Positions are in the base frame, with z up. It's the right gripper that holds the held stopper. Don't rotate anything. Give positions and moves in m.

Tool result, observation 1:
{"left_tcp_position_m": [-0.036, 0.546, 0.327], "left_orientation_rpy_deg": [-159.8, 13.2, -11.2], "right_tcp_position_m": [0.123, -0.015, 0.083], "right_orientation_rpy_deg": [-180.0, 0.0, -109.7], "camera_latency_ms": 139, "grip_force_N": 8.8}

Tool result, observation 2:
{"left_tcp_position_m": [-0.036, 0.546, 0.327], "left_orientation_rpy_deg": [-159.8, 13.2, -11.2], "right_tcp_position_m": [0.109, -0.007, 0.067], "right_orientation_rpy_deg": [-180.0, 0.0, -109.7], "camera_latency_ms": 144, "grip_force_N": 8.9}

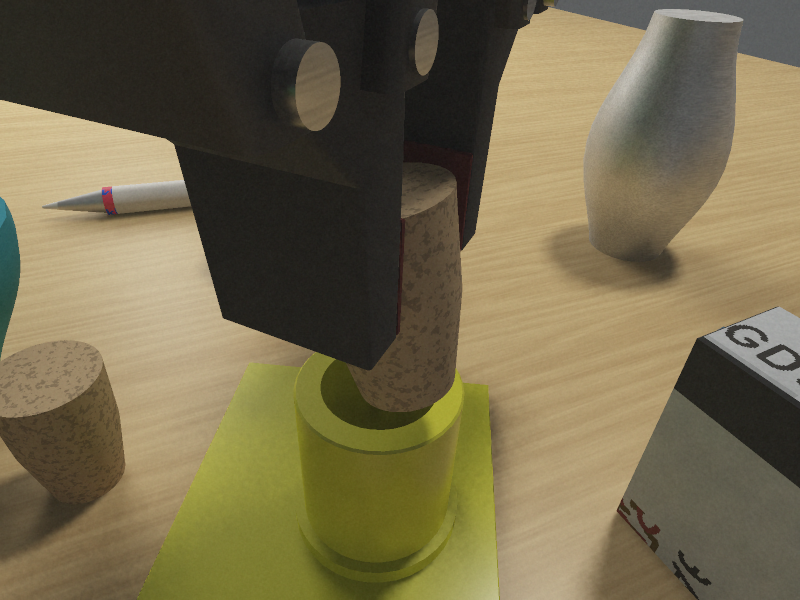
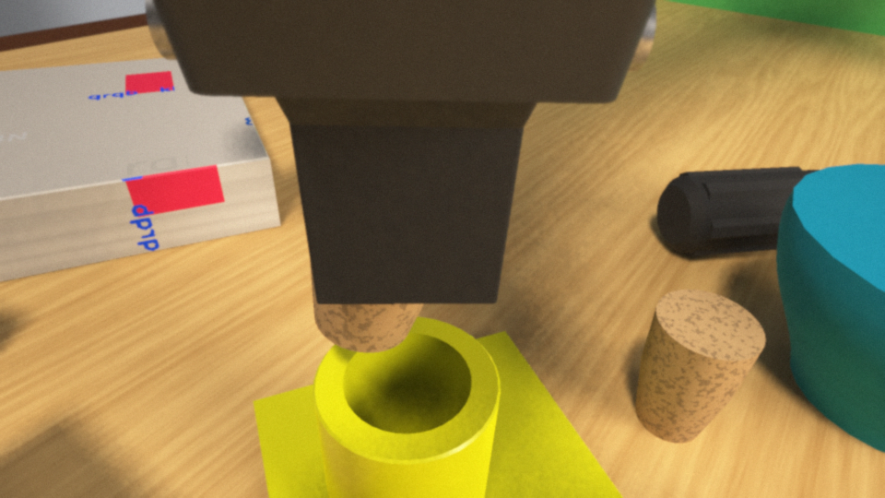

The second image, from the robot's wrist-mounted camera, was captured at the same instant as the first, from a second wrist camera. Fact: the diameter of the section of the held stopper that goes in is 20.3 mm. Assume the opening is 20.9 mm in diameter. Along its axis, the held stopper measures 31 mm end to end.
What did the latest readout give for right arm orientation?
[-180.0, 0.0, -109.7]
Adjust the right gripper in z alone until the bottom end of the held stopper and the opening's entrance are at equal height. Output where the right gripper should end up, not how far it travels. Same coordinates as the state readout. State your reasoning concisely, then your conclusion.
Now at [0.109, -0.007, 0.067]
Move by [0.000, 0.000, -0.009]
x: 0.109 + 0.000 = 0.109
y: -0.007 + 0.000 = -0.007
z: 0.067 - 0.009 = 0.058
So: [0.109, -0.007, 0.058]
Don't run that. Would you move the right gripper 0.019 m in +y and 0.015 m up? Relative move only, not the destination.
[0.000, 0.019, 0.015]
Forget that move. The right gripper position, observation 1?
[0.123, -0.015, 0.083]
